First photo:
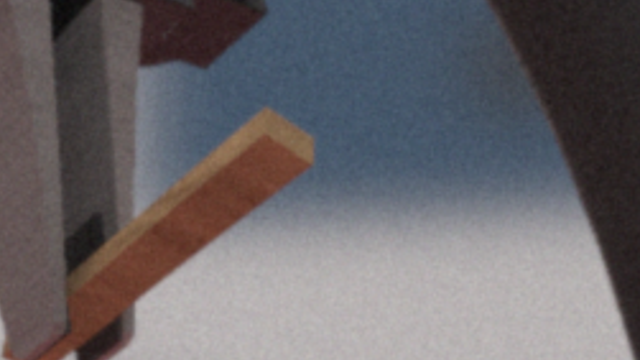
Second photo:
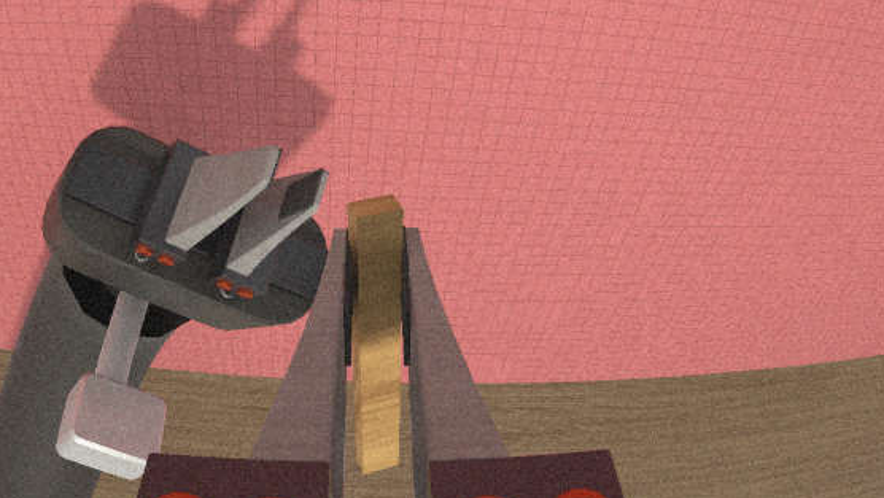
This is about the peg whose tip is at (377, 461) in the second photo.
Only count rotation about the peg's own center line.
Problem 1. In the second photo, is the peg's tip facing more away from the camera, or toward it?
Away
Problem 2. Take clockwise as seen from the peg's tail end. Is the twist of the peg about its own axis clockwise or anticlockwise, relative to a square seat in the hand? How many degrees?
Anticlockwise, 20 degrees
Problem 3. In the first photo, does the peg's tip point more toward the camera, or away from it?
Toward
